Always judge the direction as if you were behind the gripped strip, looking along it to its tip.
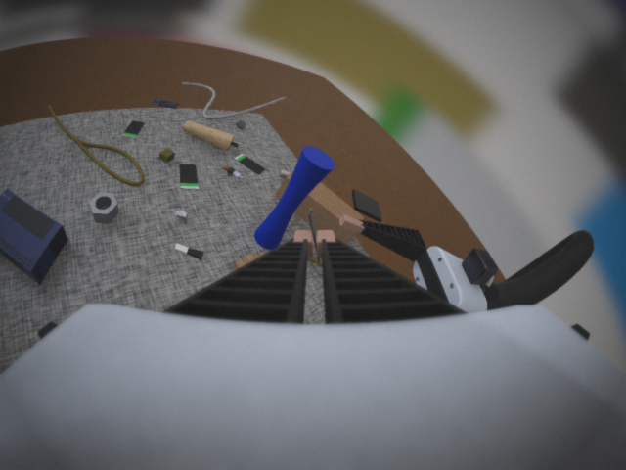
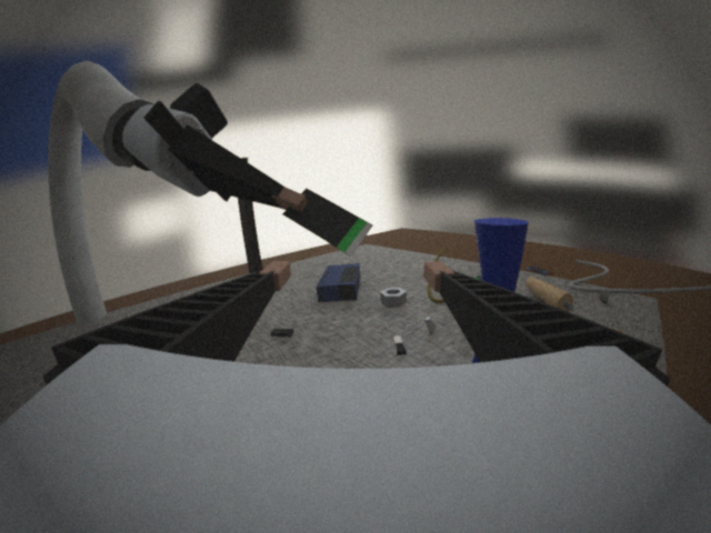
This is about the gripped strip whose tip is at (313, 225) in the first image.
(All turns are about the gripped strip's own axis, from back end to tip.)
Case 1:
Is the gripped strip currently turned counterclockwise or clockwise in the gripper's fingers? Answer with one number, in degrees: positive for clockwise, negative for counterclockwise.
-12
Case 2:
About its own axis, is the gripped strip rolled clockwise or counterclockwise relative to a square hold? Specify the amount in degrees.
Counterclockwise, 12 degrees
